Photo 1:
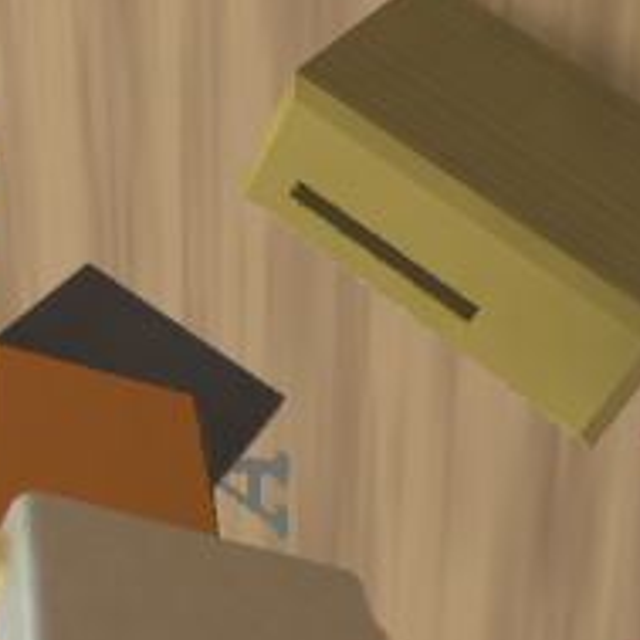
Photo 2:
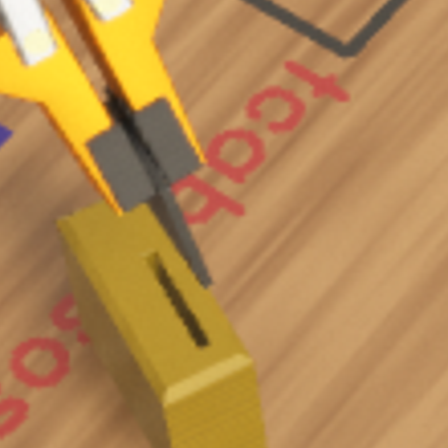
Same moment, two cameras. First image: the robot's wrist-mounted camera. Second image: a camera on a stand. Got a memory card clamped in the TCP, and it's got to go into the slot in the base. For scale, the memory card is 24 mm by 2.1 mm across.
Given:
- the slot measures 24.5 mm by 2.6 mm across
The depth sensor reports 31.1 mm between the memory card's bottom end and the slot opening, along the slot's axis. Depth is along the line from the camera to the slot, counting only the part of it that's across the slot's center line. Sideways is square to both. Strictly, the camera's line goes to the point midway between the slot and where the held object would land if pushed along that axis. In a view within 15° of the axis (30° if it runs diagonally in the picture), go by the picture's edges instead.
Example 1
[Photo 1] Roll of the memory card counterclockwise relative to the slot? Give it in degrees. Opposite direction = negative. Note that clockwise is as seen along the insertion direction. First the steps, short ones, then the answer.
Across its leading end, its midline runs from (85, 268) to (282, 403)
Matched to the slot, that would run from (86, 265) to (281, 406)
So it's rolled about 2° counterclockwise
Answer: +2

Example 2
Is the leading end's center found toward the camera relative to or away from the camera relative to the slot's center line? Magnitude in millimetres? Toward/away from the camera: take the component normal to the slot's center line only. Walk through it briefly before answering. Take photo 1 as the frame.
Photo 1: leading end at (181, 334), slot at (381, 251)
Photo 2: leading end at (178, 242), slot at (176, 298)
Let g be the gap along the axis, d the offset away from photo 1's camera, and s the offset downward in photo 1
s ≈ -8.4 mm
In photo 1 it looks 20.0 mm out along the axis: 0.61 g + 0.79 d + 0.03 s = 20.0
In photo 2 it looks 2.4 mm across the axis (right is positive): 1.0 d - 0.08 s = 2.4
Solving: g = 31.0 mm, d = 1.7 mm
Answer: Away, 1.7 mm

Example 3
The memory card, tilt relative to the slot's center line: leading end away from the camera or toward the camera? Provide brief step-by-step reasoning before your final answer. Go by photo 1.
Leading end at (181, 334)
10 mm back along its center line: (136, 379)
If it were straight, that would be at (127, 384)
The difference has a component of 9.8 px toward the camera
At about 7.13 px/mm, that's 9.8 / 7.13 = 1.4 mm
Its tail end leans asin(1.4 / 10) = 8° that way, so its leading end points away from the camera
Answer: Away

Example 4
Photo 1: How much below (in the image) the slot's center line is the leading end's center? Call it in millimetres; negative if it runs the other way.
-8.4
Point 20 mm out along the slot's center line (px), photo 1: (300, 335)
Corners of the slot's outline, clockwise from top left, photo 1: (298, 180), (479, 309), (469, 324), (289, 196)
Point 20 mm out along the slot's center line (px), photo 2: (165, 241)
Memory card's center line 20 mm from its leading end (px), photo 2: (151, 182)
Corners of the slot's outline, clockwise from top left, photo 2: (142, 255), (154, 250), (210, 343), (198, 349)
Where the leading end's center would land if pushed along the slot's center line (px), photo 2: (195, 332)
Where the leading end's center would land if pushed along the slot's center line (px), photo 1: (320, 206)
